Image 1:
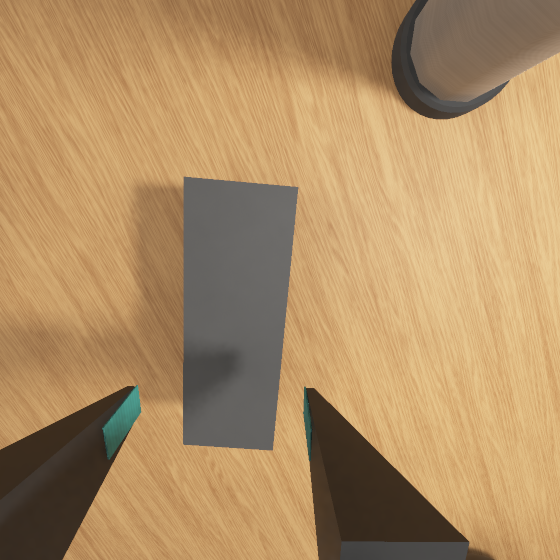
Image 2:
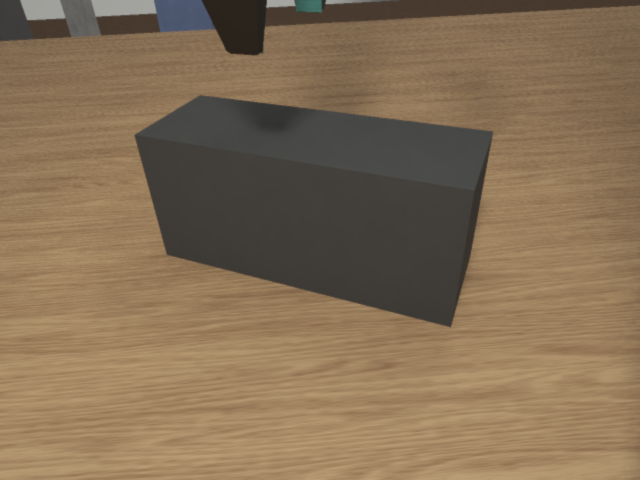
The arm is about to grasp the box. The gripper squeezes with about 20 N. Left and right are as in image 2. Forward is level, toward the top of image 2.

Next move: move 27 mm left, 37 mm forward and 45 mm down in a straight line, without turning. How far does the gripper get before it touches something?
All the way
